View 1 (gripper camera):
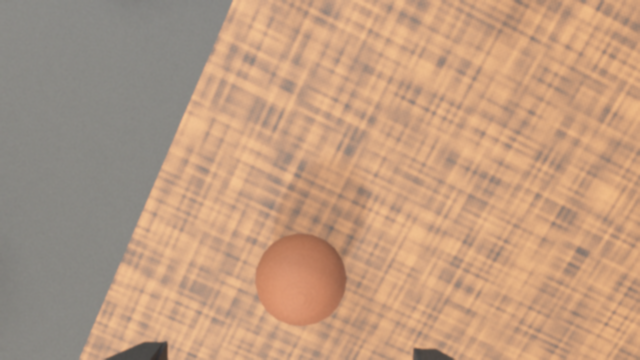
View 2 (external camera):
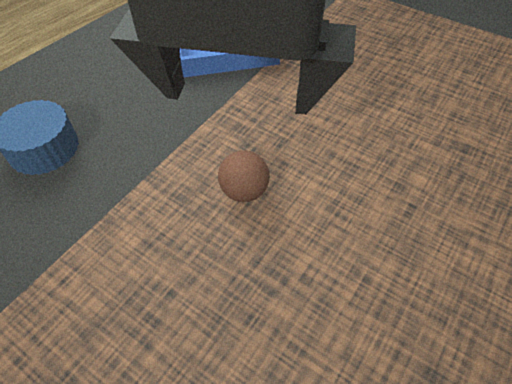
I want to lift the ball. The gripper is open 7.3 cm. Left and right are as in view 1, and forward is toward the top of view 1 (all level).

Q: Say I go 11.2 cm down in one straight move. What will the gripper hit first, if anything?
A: The table
